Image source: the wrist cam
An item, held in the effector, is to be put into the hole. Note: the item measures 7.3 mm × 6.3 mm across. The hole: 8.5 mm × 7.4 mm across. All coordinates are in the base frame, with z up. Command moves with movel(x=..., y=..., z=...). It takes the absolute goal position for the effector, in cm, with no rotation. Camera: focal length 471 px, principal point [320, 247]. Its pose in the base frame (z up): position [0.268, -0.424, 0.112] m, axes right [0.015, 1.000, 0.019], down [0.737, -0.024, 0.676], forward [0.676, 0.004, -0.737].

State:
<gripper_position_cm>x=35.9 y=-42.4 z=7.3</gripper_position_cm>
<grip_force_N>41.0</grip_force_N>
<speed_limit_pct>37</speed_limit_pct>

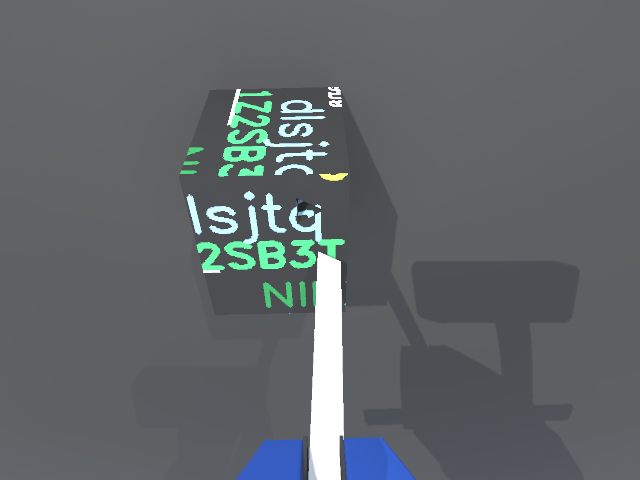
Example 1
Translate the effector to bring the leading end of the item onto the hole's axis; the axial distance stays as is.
movel(x=34.4, y=-42.9, z=7.3)
